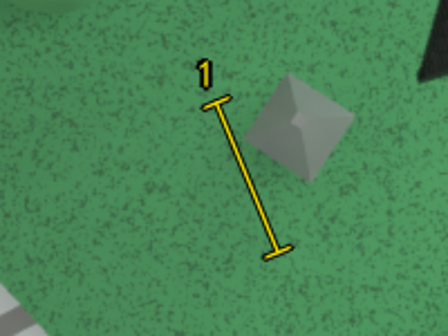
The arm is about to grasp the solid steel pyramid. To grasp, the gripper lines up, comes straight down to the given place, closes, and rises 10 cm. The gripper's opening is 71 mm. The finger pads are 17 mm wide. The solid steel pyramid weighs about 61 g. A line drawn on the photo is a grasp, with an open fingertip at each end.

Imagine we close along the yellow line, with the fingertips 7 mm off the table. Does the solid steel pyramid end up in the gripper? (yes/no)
no
